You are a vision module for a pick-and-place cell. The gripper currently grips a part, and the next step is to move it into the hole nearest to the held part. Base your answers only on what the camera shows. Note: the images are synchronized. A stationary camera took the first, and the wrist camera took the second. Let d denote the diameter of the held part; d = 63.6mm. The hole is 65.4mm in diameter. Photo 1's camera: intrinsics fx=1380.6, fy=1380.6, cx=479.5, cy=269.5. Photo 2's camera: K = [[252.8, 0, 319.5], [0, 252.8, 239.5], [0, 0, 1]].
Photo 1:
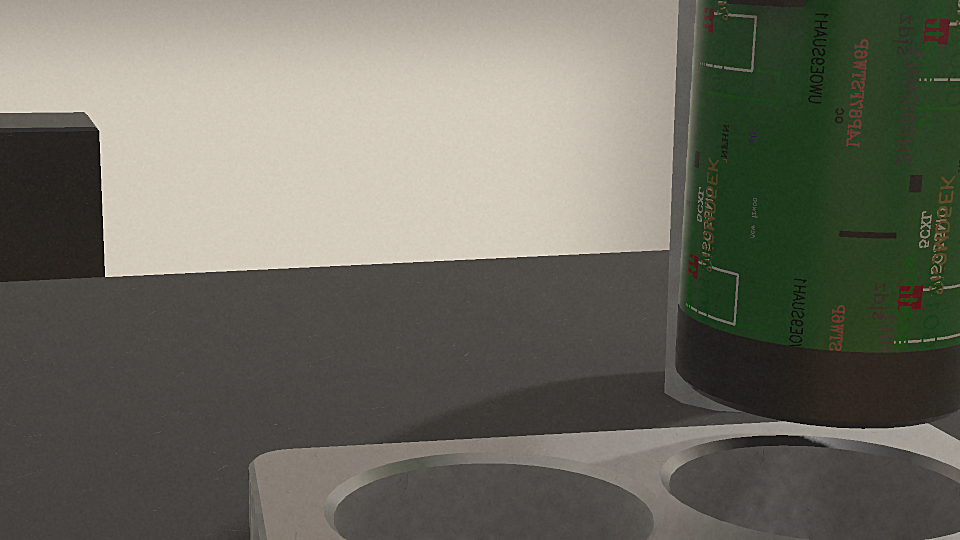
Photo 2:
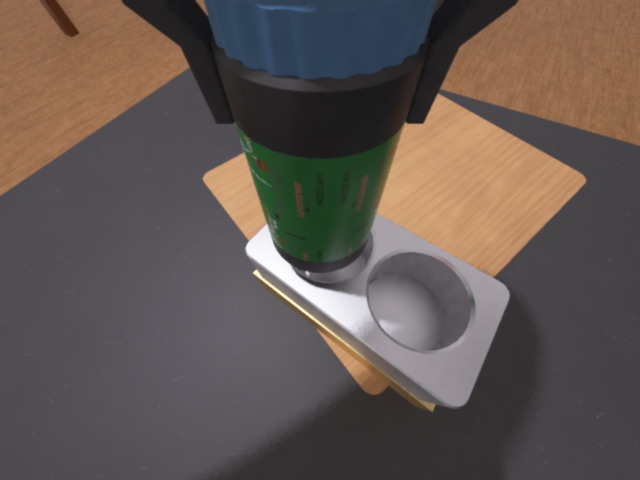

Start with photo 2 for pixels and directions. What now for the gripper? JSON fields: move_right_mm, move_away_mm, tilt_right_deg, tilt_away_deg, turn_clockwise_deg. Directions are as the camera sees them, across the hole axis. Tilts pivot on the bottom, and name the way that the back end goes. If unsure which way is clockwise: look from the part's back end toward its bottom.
{"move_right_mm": 6.4, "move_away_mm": 4.7, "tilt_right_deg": -1, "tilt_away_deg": -2, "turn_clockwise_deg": 0}

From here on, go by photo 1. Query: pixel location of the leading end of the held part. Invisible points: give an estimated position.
[820, 382]

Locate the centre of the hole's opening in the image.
[821, 483]

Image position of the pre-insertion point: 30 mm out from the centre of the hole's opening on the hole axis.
[829, 347]

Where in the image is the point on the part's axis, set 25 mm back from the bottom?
[830, 271]

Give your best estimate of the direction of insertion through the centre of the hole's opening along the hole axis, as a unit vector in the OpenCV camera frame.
[-0.01, 0.98, 0.18]

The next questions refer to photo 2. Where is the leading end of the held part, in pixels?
[319, 229]

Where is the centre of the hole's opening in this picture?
[329, 238]

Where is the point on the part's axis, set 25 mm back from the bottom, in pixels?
[319, 205]

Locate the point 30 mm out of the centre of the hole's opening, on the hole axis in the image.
[329, 215]

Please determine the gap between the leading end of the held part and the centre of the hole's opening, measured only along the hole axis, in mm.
20.3

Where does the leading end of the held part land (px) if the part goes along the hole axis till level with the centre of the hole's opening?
[320, 244]

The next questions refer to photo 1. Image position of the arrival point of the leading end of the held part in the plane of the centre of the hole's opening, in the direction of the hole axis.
[815, 471]
